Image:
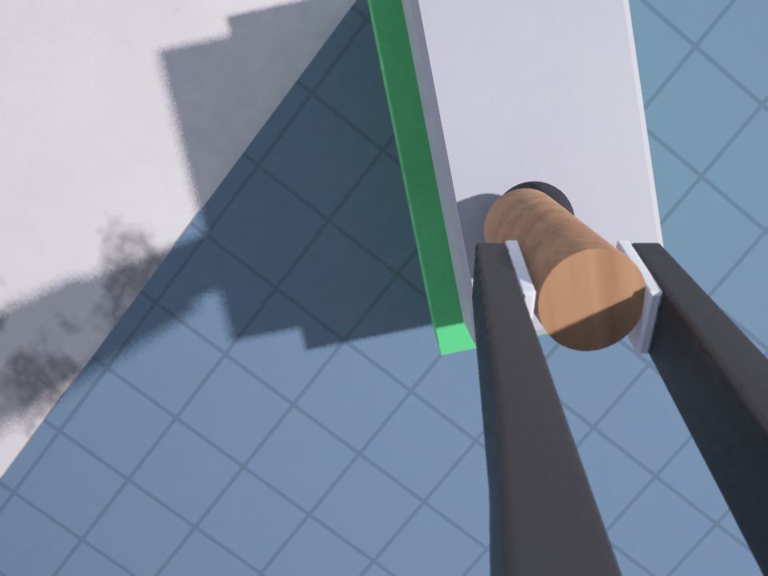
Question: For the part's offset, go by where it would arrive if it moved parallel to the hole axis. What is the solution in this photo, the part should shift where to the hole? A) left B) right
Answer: B
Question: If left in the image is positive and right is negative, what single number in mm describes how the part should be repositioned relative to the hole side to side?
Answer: -3.3 mm
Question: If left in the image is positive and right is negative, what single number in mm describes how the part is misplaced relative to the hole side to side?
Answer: +3.3 mm
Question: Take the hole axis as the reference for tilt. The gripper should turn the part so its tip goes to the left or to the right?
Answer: So the tip goes to the right.
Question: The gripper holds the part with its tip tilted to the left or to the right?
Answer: The tip is tilted to the left.
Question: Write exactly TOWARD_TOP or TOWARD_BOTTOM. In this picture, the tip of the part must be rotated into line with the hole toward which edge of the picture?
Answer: TOWARD_BOTTOM
